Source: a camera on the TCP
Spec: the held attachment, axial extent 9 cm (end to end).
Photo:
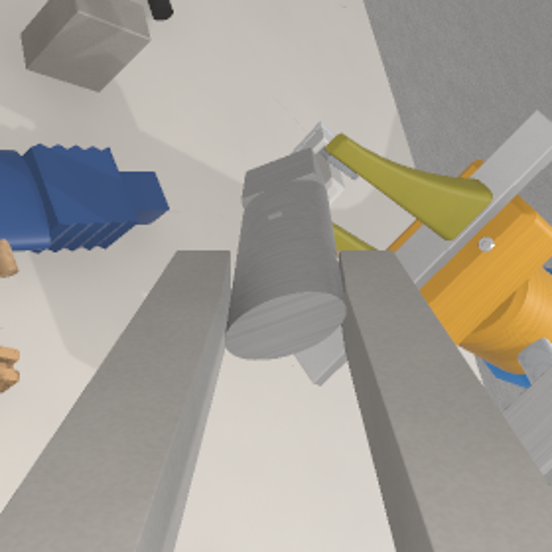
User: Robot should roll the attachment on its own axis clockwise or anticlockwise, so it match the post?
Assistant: anticlockwise

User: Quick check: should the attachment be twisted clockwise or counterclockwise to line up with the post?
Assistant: counterclockwise

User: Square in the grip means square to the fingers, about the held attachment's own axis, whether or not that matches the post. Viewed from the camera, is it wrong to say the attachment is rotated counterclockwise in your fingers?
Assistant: No

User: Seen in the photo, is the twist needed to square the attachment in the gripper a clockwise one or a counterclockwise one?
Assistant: It's a clockwise twist.

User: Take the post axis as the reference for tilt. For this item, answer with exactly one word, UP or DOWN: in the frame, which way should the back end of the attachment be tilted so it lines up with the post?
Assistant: UP

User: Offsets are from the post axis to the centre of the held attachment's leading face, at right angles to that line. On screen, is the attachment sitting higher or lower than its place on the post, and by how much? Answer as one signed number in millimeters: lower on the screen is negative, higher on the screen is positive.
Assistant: +7.1 mm

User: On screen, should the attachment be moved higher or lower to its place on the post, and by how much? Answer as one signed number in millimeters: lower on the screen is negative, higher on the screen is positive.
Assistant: -7.1 mm

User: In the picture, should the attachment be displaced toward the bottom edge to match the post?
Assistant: Yes

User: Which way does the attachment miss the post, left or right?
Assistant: left

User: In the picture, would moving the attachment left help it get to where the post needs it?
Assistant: No

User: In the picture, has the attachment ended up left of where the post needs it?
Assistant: Yes
